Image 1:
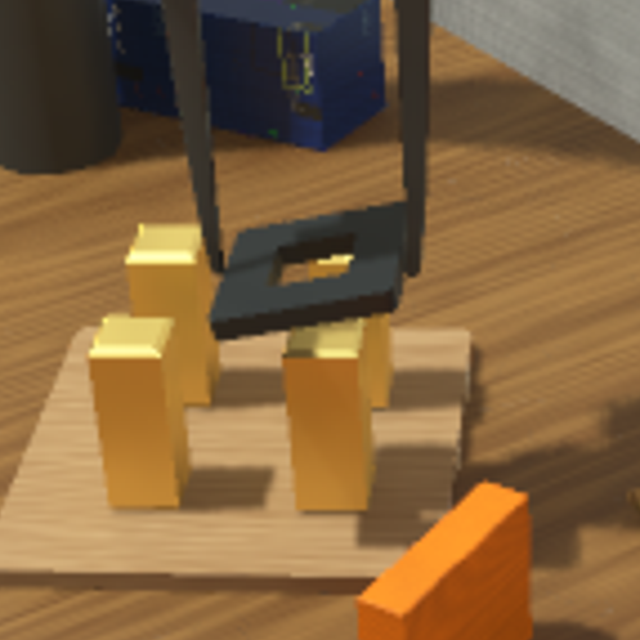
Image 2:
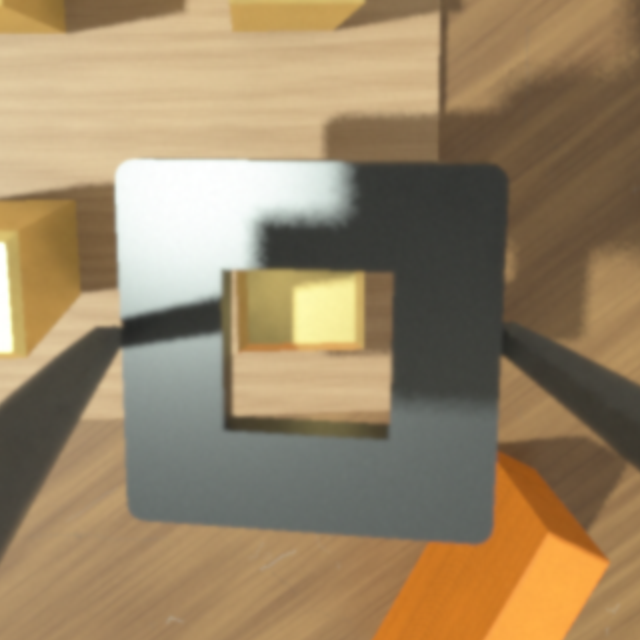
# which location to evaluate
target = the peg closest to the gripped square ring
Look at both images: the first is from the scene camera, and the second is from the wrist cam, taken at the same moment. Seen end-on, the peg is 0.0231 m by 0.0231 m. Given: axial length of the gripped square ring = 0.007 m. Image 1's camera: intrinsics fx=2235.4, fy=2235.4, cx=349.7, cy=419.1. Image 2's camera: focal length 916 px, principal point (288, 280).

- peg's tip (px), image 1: (323, 332)
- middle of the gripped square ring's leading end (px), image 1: (318, 280)
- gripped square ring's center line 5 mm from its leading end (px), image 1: (313, 265)
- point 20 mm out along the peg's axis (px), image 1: (319, 276)
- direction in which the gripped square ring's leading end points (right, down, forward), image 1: [0.26, 0.82, 0.50]
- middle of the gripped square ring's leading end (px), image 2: (311, 342)
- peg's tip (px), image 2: (301, 290)
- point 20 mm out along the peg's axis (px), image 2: (309, 315)
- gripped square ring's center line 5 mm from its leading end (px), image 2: (307, 350)
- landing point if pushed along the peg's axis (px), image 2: (302, 313)
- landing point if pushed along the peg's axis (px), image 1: (322, 339)

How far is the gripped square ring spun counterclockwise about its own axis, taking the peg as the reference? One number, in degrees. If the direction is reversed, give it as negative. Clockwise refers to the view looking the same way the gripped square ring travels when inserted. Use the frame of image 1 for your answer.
-1

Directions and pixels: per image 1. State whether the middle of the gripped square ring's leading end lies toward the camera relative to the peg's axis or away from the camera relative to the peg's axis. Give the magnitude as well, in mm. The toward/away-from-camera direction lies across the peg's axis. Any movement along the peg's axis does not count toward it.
4.0 mm toward

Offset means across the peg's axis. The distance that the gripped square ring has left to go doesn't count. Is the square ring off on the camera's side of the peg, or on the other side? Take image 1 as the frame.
the camera's side

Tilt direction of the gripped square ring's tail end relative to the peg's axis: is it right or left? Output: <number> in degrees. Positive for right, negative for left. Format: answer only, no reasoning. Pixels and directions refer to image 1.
-11

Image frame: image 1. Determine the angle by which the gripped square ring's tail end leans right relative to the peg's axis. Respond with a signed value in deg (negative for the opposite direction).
-11

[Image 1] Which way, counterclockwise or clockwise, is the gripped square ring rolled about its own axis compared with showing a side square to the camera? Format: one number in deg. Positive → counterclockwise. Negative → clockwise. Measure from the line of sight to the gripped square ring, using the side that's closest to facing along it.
-16

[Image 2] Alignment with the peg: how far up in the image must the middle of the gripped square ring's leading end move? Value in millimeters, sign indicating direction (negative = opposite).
4.0
